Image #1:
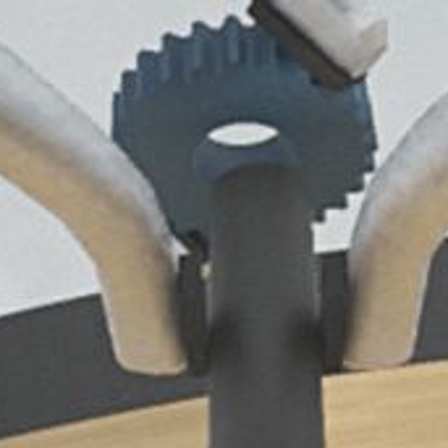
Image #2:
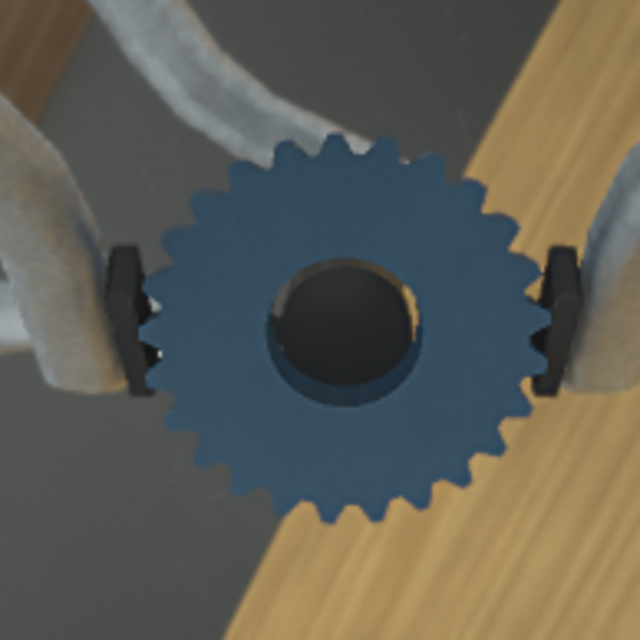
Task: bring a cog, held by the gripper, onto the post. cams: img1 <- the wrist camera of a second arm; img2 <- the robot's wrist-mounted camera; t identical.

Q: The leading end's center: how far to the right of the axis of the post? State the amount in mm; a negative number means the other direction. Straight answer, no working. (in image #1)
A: -2
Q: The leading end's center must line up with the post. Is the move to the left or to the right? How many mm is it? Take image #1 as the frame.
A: right, 2 mm
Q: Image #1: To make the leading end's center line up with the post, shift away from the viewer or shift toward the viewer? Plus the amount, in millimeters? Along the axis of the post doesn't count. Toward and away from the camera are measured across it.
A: away, 1 mm
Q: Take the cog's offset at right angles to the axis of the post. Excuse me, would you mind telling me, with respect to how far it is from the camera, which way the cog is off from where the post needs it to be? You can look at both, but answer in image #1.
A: Too near the camera
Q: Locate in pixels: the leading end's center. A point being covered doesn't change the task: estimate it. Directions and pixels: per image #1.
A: (244,159)
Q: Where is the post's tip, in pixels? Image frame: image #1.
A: (260,197)
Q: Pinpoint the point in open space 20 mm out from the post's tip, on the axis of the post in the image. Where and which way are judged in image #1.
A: (257,90)
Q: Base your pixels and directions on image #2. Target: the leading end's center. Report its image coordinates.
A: (344,317)
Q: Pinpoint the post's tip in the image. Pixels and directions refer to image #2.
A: (346,330)
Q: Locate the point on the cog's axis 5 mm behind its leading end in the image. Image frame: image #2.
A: (344,326)
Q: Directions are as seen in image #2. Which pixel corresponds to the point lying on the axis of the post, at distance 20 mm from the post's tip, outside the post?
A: (347,378)
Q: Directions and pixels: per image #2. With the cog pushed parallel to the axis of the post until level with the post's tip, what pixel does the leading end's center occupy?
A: (344,307)
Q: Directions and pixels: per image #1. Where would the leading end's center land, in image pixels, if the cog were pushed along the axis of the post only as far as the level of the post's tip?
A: (244,190)
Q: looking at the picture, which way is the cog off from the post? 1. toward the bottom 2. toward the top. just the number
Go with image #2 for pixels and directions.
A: 2
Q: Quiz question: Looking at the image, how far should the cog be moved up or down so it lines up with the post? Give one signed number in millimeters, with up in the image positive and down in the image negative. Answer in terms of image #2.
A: -2 mm
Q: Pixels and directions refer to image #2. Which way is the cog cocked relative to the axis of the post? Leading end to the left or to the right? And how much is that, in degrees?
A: 0°
